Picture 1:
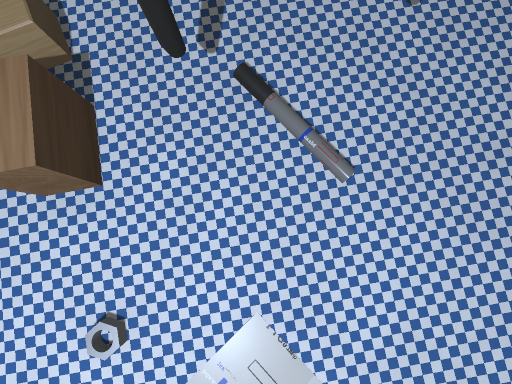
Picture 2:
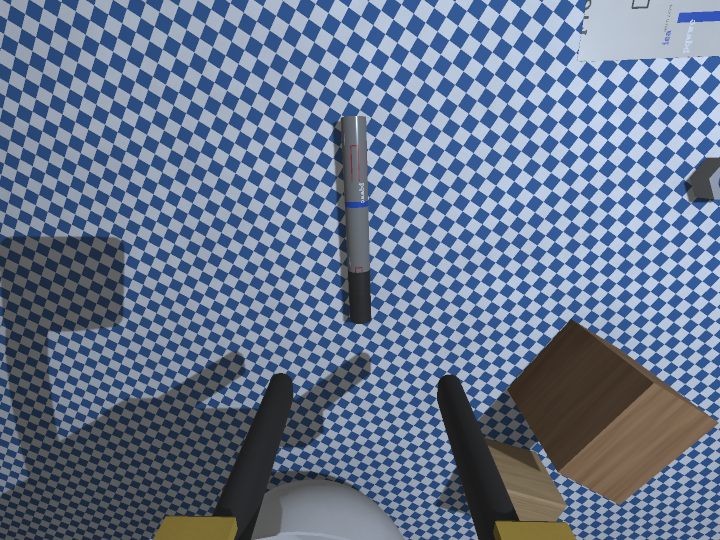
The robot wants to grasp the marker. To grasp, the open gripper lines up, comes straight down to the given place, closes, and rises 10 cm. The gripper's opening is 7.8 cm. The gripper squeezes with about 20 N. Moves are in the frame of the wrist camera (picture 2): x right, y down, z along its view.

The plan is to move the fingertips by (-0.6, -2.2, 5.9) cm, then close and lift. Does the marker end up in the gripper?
No.

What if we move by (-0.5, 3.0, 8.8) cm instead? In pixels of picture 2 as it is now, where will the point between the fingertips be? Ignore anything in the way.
(356, 387)

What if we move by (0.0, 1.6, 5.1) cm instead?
(363, 386)

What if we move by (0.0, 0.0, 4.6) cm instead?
(363, 364)

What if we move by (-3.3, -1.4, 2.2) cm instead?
(310, 353)

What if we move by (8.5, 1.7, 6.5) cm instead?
(478, 379)

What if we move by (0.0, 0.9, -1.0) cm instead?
(365, 414)

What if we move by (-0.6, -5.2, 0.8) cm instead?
(354, 292)

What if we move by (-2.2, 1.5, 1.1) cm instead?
(327, 408)
